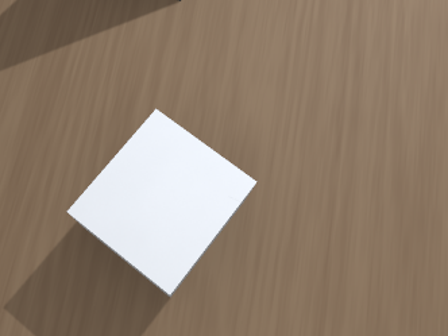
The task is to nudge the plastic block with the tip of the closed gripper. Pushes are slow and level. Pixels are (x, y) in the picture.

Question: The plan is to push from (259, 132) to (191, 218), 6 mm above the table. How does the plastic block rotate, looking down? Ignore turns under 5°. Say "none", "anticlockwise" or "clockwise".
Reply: clockwise
